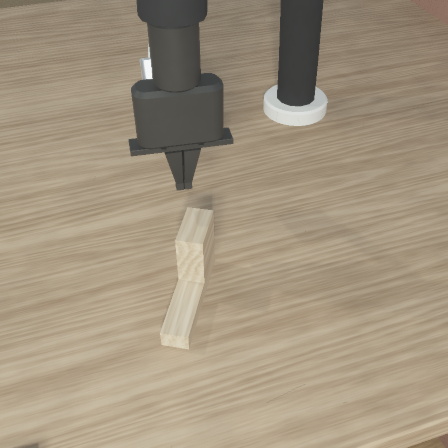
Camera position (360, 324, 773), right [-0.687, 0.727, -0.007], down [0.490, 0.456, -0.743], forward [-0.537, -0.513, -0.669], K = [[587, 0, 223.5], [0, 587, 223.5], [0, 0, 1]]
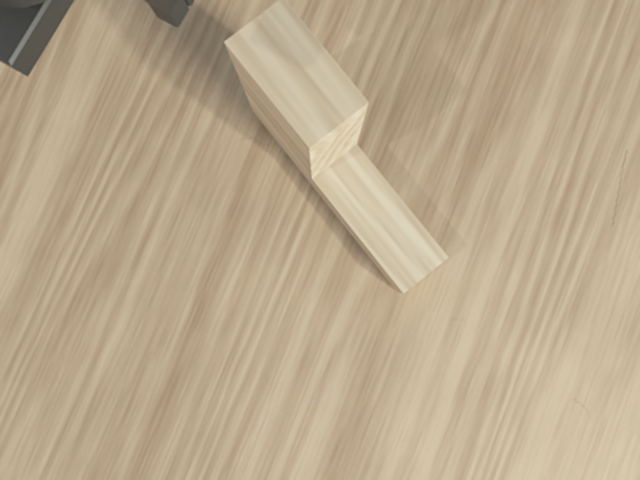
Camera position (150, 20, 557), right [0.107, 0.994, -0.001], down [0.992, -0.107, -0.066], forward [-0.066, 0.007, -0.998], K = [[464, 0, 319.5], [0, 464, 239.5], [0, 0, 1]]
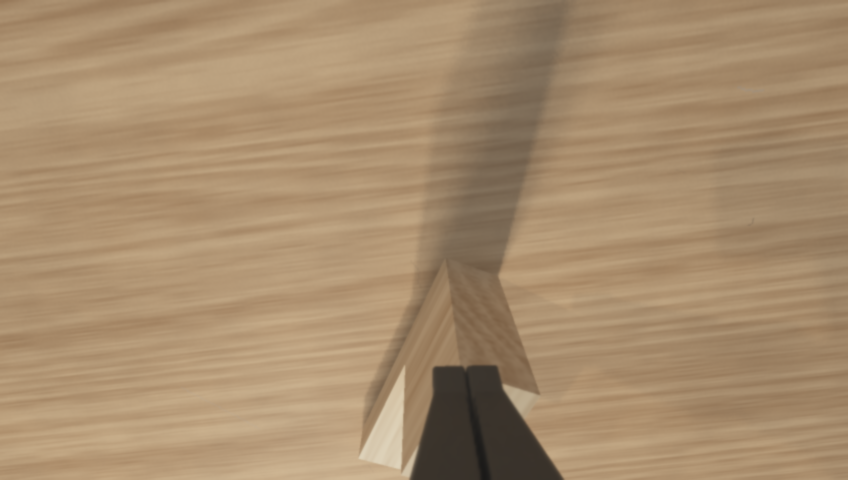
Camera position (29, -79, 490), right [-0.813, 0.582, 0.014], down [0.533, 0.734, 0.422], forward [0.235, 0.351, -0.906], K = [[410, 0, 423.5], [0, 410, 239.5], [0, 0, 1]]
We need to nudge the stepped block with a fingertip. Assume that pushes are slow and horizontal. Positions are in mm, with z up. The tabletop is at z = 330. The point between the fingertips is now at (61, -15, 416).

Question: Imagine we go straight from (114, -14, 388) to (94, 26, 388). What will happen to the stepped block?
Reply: It starts to tip over.
